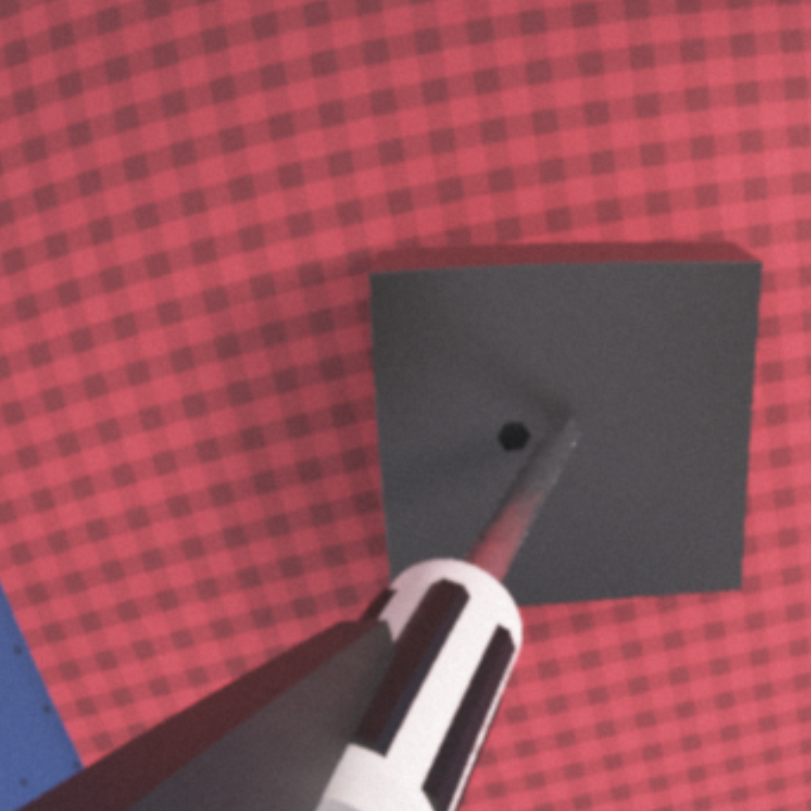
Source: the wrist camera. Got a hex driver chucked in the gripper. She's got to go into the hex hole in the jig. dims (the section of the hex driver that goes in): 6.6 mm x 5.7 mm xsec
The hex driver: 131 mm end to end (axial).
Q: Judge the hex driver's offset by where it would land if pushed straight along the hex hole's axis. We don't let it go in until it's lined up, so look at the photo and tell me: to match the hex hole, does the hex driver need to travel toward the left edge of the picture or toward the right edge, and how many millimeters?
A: Toward the left edge, 10 mm
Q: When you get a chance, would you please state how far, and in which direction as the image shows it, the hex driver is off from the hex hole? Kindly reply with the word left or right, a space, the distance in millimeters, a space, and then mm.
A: right 10 mm
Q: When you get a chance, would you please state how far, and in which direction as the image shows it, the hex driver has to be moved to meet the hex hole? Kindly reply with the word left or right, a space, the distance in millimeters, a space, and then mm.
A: left 10 mm
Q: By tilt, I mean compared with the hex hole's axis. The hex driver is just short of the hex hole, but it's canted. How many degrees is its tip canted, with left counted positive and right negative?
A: -16°
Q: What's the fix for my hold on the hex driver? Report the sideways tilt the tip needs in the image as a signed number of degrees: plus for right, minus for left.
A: -16°
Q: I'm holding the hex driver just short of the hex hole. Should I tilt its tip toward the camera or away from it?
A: Toward the camera.
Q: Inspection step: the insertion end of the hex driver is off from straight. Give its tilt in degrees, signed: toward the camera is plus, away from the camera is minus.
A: -4°
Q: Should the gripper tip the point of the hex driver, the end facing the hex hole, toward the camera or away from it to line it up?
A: Toward the camera
